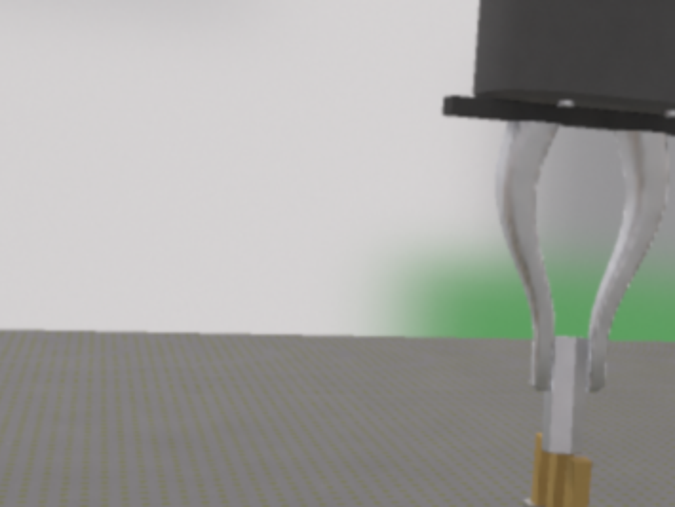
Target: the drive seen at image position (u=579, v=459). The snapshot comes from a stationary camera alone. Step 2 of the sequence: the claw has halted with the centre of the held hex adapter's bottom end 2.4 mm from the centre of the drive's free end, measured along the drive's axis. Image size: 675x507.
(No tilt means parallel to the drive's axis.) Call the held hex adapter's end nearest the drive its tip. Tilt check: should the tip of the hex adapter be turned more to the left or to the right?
left
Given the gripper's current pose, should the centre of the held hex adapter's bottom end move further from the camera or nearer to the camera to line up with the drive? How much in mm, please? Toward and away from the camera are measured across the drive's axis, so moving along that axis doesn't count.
Can't tell exactly from this view: probably between 4.0 mm nearer and 6.0 mm further. I'd look again from closer, or from another side.
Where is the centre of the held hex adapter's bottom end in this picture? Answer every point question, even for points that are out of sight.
[562, 451]
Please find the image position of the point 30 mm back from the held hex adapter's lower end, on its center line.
[566, 356]
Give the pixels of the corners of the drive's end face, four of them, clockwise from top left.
[566, 456], [585, 456], [592, 461], [574, 462]
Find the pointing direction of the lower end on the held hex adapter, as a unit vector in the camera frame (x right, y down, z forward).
[-0.05, 1.00, -0.07]
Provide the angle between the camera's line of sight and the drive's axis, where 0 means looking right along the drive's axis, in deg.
75.5°
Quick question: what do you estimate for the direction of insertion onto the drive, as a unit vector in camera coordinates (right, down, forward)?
[-0.07, 1.00, 0.06]
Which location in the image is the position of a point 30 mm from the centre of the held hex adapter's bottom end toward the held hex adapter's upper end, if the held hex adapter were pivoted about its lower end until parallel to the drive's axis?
[569, 358]
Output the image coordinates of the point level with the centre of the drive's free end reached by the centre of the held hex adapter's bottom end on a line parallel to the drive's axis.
[561, 459]
